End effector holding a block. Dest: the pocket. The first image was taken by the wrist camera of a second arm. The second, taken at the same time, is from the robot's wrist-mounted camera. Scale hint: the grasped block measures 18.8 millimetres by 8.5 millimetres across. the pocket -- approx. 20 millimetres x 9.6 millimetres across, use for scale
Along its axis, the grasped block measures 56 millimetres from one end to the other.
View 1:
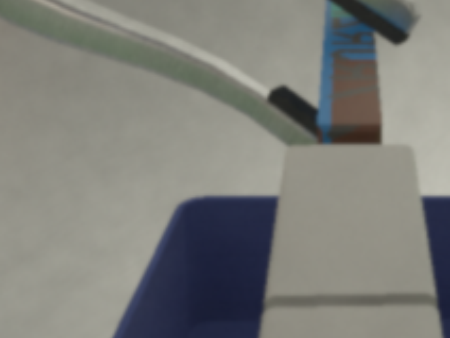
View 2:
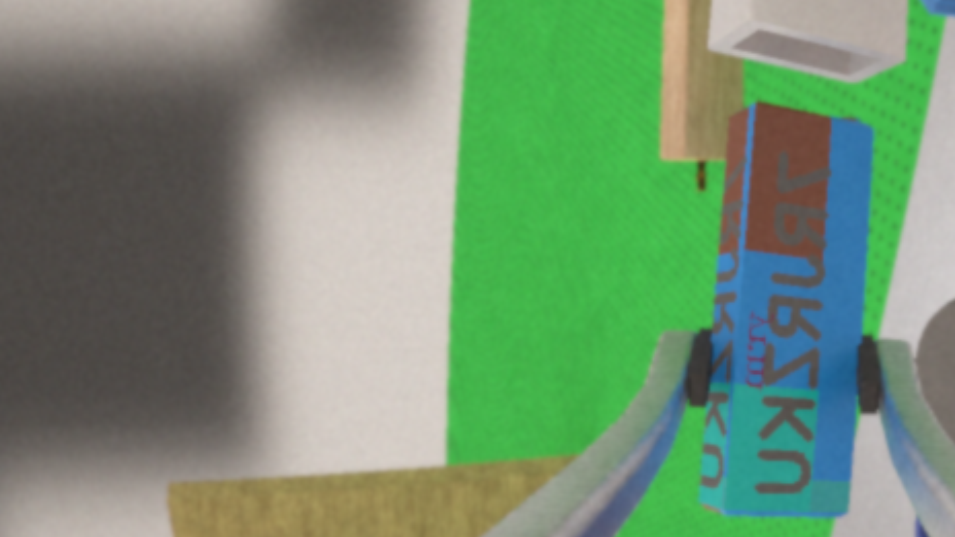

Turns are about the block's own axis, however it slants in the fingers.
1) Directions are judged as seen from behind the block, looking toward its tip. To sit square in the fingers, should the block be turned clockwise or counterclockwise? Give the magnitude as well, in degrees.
counterclockwise, 27°
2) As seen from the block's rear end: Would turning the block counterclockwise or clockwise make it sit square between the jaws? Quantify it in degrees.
counterclockwise, 27°
